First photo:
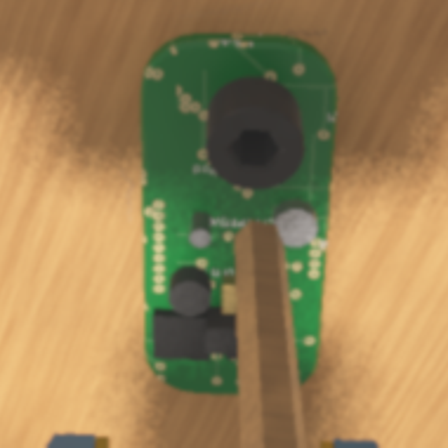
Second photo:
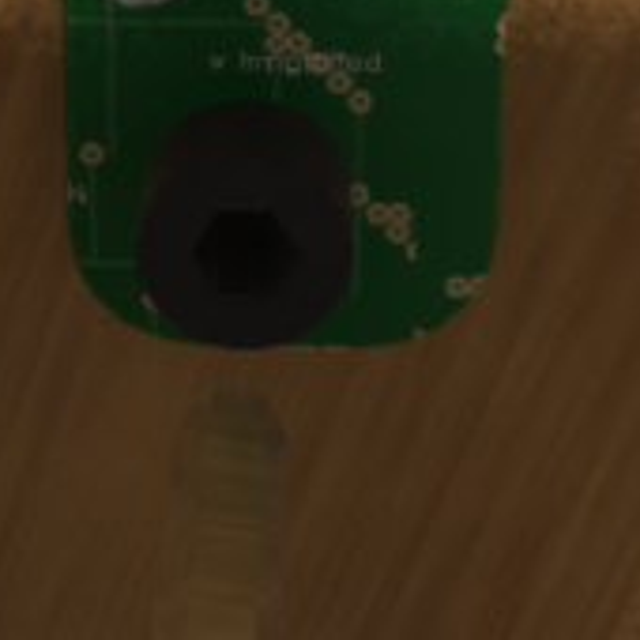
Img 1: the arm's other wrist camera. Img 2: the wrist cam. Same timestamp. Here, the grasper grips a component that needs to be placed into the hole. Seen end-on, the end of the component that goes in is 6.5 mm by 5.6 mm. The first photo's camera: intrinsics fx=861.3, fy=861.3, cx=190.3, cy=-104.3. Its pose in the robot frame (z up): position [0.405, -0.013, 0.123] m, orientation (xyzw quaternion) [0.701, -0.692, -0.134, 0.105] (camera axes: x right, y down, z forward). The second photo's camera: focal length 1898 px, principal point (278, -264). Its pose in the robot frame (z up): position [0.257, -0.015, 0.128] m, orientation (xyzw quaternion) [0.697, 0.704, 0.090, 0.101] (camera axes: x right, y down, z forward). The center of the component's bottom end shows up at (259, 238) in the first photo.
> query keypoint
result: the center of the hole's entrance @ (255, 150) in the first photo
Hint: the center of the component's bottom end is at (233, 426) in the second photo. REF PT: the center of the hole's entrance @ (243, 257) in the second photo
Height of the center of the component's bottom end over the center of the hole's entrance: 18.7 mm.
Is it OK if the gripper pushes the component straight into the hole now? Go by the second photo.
Not yet. Turn the component 9 deg anticlockwise, as seen from its rear end. Then slide it straight in.

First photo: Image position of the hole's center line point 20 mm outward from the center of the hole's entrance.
(259, 245)

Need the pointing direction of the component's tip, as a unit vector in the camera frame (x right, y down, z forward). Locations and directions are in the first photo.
[0.03, -0.30, 0.95]

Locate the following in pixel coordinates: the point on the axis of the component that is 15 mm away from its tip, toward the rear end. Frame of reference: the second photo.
(217, 616)

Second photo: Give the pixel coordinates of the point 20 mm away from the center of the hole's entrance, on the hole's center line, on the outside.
(232, 440)

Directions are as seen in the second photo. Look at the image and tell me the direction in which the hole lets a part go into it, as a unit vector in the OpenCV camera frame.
[0.02, -0.27, 0.96]

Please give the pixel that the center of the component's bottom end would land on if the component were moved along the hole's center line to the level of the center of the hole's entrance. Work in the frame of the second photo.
(243, 257)

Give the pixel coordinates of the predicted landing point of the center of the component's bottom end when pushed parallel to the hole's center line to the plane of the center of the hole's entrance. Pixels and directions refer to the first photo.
(255, 150)
